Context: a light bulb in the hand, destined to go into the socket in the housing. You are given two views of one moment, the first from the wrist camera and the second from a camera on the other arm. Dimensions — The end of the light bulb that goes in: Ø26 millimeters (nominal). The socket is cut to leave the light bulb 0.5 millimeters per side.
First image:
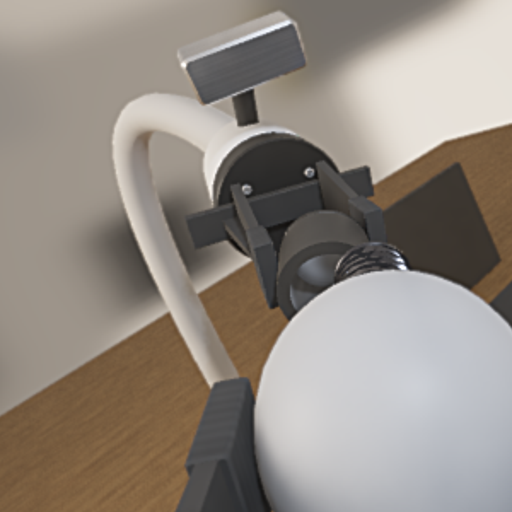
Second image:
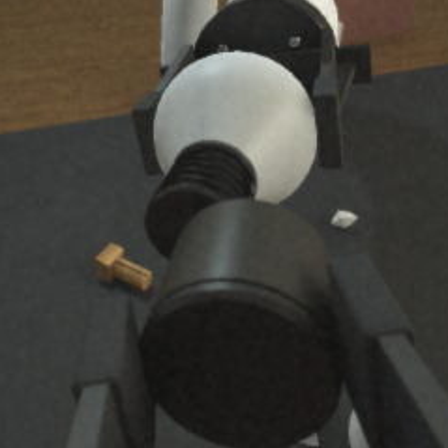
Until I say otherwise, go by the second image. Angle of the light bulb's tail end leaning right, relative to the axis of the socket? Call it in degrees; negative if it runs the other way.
3
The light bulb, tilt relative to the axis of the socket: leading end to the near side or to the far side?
far side
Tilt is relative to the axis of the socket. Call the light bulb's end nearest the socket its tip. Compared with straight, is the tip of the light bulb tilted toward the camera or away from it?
The tip is tilted 3° away from the camera.
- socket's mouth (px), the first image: (330, 290)
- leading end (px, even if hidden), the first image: (372, 276)
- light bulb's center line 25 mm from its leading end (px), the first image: (380, 319)
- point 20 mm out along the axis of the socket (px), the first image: (334, 324)
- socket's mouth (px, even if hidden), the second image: (251, 267)
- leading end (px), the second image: (191, 231)
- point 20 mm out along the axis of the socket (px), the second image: (258, 220)
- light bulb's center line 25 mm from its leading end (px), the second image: (213, 181)
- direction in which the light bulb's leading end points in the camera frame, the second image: [-0.26, 0.36, -0.89]
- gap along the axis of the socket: 6.8 mm
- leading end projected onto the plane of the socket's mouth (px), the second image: (185, 248)
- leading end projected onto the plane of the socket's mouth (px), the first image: (369, 266)
